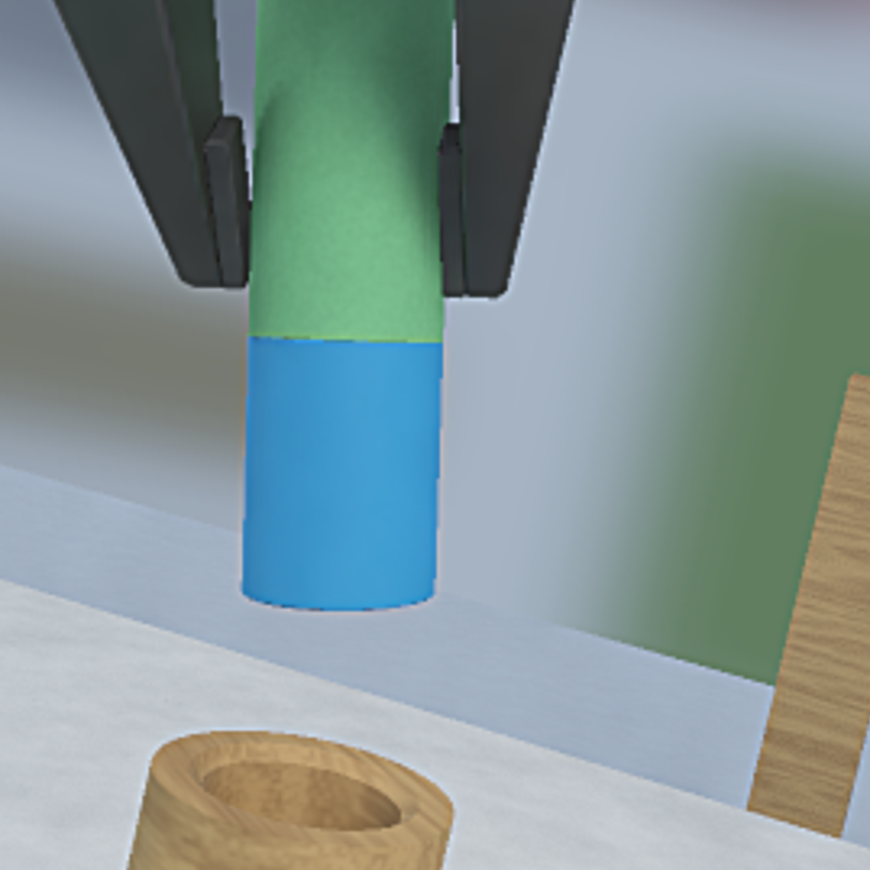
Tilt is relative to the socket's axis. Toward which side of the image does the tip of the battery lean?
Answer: Right
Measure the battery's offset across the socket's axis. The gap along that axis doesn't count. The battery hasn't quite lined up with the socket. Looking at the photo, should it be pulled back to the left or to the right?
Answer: It should be pulled back to the right.
